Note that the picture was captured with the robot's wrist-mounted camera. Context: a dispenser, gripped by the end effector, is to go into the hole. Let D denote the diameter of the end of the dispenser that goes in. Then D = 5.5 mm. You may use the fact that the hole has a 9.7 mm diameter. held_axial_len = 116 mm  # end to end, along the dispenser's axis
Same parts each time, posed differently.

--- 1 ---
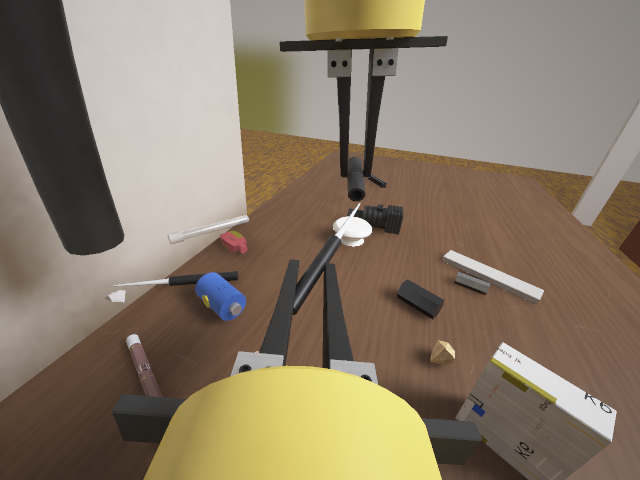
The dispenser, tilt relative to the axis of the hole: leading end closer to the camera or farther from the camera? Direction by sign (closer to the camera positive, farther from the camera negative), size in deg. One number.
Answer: -6

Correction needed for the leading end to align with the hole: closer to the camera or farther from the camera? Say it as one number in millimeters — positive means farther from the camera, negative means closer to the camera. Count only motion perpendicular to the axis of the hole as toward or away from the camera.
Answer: -2.1

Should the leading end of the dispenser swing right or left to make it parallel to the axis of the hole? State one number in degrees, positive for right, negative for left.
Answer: -23
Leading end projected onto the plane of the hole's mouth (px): (359, 196)
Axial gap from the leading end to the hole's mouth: 9.9 mm

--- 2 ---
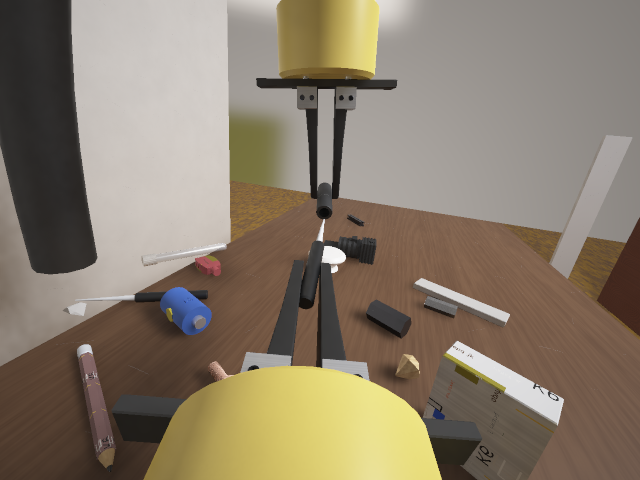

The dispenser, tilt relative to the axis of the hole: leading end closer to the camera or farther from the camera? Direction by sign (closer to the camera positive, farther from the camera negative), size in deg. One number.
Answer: -7

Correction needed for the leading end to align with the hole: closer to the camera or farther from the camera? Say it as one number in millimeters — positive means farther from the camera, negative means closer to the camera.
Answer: -2.5

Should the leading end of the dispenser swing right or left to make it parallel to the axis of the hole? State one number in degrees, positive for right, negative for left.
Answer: -5
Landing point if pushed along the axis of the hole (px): (324, 215)
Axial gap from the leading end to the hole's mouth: 7.9 mm

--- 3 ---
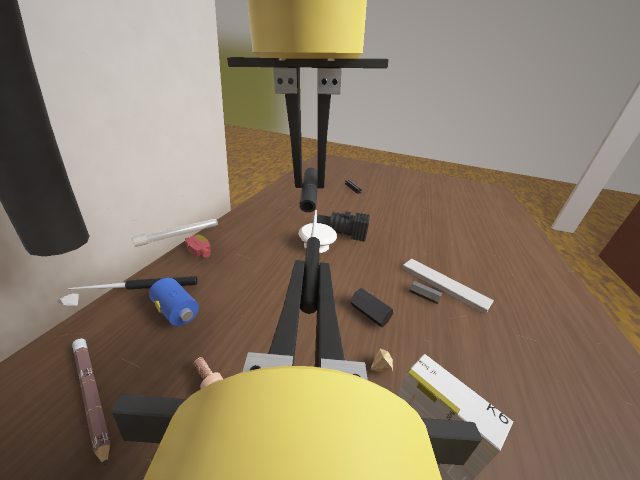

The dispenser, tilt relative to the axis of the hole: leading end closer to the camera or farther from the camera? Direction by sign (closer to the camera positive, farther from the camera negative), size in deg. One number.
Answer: -12

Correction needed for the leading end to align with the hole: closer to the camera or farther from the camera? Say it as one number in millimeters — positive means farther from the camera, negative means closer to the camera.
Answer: -2.1

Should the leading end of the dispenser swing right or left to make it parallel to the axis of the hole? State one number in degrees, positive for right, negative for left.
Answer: 0
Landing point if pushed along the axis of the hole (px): (315, 209)
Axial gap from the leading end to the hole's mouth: 1.8 mm
